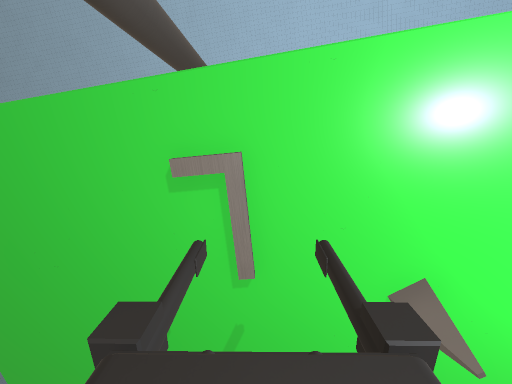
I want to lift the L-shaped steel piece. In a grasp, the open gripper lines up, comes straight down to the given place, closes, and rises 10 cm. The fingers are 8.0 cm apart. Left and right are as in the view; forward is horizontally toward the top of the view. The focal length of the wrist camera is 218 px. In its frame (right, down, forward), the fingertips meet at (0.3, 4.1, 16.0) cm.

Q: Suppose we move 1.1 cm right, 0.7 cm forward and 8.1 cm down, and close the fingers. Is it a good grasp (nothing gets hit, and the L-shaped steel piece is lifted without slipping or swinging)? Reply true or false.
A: false
